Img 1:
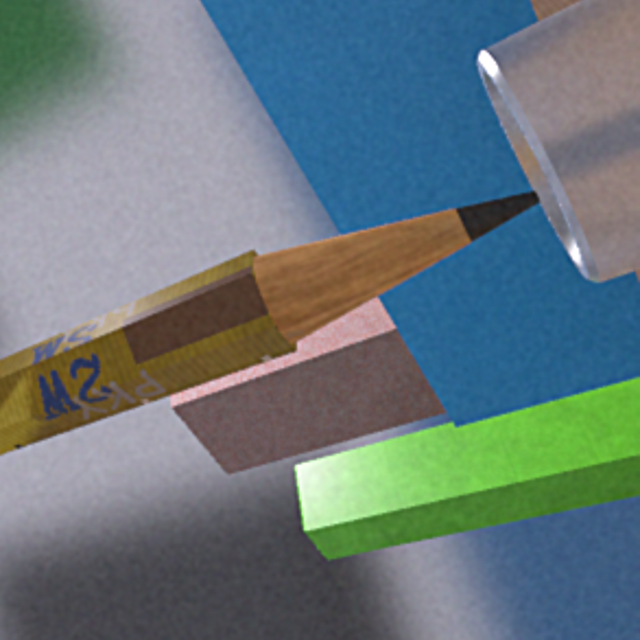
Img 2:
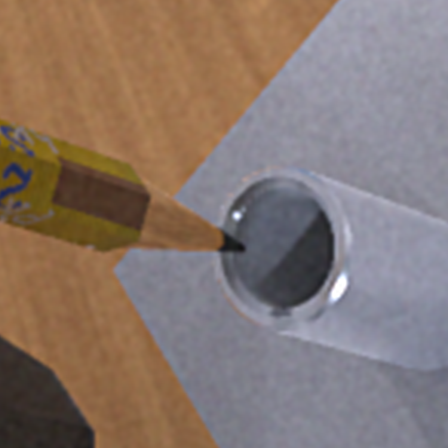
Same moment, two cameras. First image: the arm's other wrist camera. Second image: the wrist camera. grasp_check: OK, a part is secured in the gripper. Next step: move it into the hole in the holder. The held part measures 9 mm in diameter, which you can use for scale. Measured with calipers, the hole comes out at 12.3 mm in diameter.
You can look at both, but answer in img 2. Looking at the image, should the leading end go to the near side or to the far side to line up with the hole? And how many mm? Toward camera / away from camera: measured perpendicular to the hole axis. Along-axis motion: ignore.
near side, 3.8 mm

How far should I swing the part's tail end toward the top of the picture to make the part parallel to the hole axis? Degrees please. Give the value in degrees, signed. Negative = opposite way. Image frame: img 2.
0

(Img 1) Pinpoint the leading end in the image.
[537, 196]

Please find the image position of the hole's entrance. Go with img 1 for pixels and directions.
[531, 168]

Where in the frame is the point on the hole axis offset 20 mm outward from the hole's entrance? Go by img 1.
[238, 290]

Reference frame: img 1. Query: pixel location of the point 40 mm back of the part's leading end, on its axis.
[54, 386]

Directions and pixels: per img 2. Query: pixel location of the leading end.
[242, 248]

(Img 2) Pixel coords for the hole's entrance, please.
[275, 245]

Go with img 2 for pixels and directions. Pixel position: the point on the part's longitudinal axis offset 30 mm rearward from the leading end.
[27, 179]

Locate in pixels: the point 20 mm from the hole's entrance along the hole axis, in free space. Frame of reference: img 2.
[134, 200]

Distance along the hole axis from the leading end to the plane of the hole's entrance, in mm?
0.2 mm

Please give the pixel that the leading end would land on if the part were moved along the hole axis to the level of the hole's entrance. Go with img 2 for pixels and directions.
[243, 248]

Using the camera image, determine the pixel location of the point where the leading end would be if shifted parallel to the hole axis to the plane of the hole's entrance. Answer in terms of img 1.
[540, 195]
